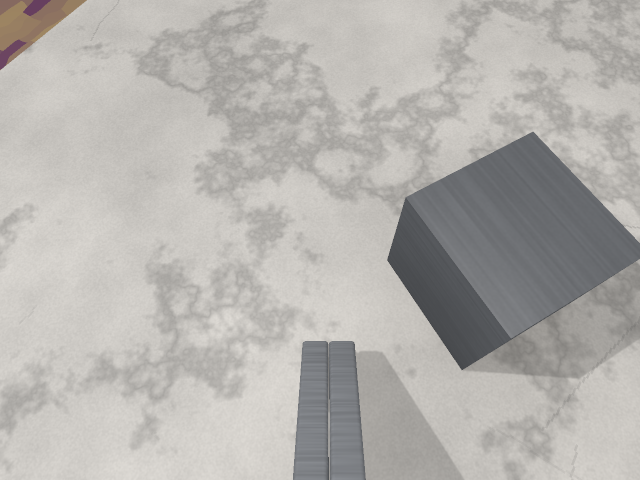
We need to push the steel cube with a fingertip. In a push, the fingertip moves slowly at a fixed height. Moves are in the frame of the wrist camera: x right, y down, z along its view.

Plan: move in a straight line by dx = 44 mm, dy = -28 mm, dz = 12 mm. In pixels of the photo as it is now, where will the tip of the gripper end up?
[465, 258]

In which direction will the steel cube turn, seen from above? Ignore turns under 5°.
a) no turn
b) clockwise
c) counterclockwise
b

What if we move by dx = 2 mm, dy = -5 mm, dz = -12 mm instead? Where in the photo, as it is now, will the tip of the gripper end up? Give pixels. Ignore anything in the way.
[337, 349]

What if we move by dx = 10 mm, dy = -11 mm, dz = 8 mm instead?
[360, 313]
